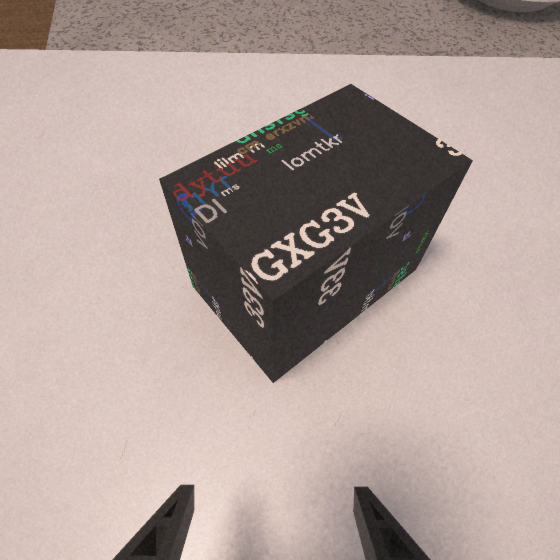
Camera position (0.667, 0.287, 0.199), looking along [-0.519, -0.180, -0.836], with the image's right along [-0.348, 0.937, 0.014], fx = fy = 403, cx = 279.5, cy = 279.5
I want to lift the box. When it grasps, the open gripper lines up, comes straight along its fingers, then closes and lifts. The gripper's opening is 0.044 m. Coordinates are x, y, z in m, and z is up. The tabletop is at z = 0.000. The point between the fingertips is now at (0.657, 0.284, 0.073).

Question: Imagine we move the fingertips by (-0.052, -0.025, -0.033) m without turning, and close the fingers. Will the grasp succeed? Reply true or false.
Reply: false
